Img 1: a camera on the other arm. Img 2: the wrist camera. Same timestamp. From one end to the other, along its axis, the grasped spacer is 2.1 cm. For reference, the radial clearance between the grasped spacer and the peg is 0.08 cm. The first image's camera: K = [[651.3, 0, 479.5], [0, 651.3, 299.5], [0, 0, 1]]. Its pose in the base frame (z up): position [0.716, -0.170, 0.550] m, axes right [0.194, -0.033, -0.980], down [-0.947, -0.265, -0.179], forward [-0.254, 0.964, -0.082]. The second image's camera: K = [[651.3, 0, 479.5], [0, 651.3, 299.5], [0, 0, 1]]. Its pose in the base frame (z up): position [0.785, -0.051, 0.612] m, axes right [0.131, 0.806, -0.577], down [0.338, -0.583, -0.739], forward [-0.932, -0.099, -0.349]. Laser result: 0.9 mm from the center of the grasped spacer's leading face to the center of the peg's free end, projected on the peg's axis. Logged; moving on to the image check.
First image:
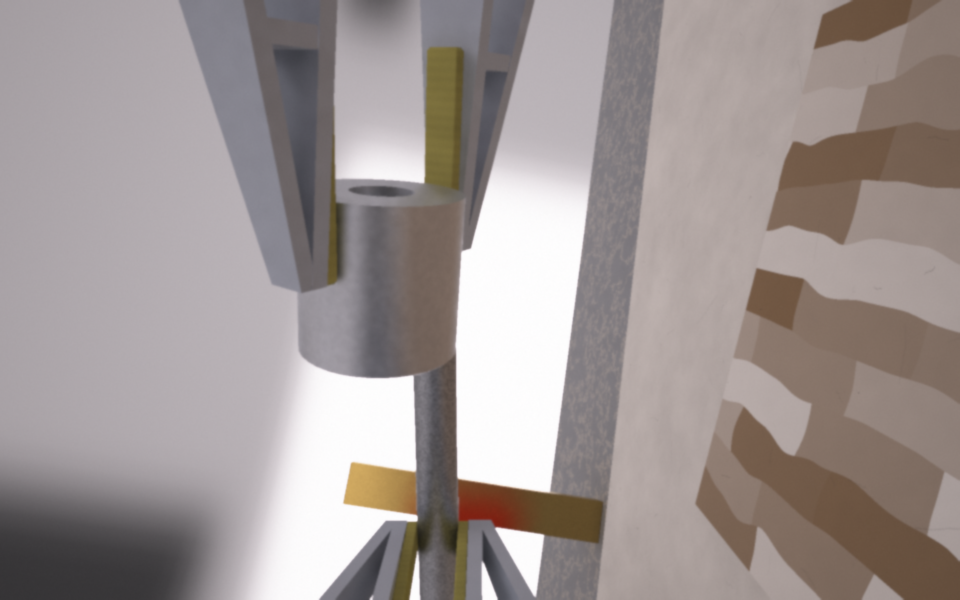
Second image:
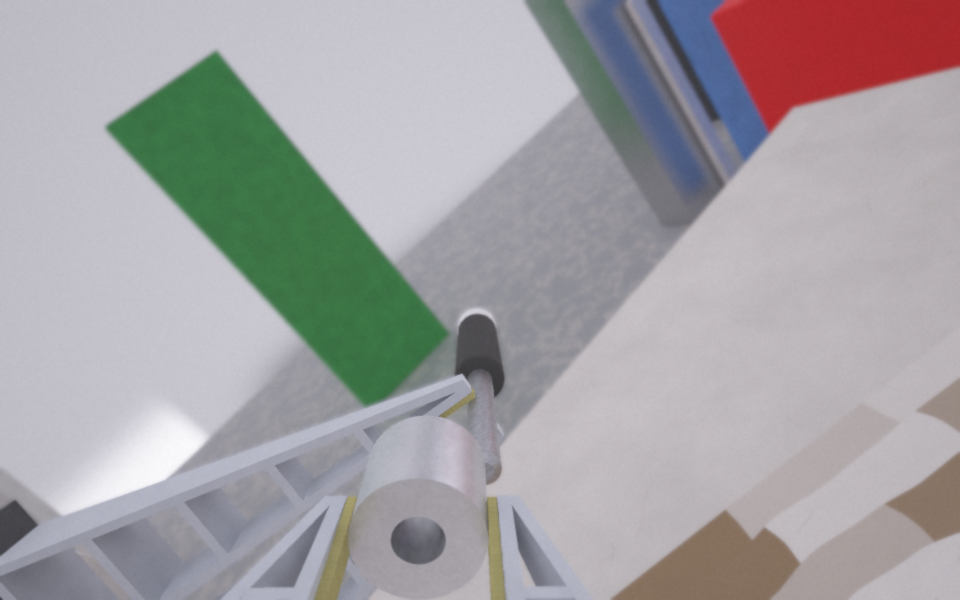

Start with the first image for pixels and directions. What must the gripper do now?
Tilt the grasped spacer's tail end 4° to the left and 3° further from the camera, pivoting on its leading end. Move the grasped spacer 7.7 mm to the right and 6.8 mm further from the camera. Then guide it straight on.
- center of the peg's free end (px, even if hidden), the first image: (434, 335)
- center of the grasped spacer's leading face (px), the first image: (378, 346)
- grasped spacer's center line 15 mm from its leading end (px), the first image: (381, 236)
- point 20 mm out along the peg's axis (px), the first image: (431, 196)
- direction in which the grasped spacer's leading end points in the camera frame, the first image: [-0.07, 0.95, 0.31]
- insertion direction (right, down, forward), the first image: [0.00, 0.96, 0.27]
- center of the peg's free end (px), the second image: (484, 472)
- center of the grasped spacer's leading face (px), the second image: (427, 467)
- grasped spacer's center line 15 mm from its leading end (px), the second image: (421, 517)
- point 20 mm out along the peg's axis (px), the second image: (487, 531)
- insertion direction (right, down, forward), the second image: [-0.02, -0.19, 0.98]
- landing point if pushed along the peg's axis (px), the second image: (427, 465)
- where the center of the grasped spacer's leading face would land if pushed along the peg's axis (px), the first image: (378, 353)
